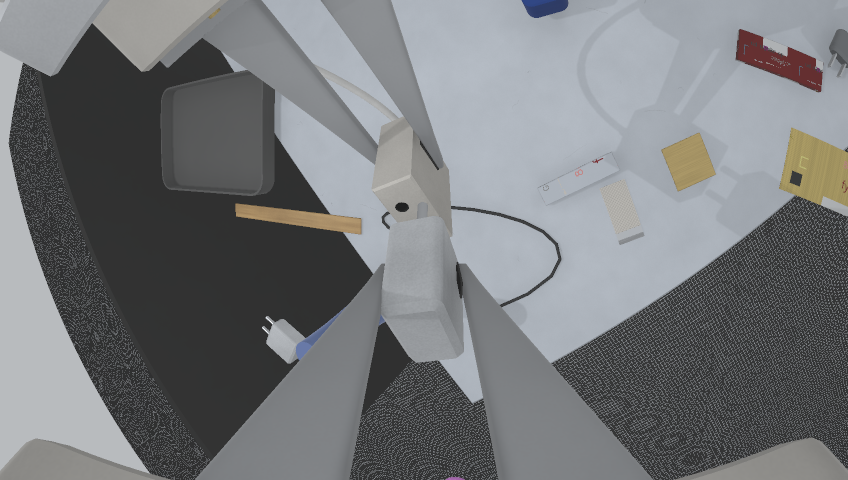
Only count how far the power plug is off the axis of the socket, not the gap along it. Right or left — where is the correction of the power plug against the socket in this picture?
Left

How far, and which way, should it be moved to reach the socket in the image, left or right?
7.5 mm left

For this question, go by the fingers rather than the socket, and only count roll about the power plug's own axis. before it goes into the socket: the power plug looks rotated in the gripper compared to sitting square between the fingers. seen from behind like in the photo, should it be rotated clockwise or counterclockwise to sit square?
clockwise

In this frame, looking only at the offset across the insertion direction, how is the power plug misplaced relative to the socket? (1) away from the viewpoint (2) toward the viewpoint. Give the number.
2

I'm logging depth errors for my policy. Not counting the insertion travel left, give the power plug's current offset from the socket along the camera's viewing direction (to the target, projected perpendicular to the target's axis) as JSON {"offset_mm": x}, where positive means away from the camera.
{"offset_mm": -3.6}

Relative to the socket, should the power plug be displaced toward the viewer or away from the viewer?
Away from the viewer

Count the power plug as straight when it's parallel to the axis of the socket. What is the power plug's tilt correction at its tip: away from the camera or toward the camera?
The tip needs 3° toward the camera.

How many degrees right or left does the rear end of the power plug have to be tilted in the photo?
2° right.

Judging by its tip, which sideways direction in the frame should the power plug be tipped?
Left

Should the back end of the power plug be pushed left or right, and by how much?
Right, 2°

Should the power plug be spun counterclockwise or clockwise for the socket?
Counterclockwise

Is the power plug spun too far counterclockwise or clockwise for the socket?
Clockwise
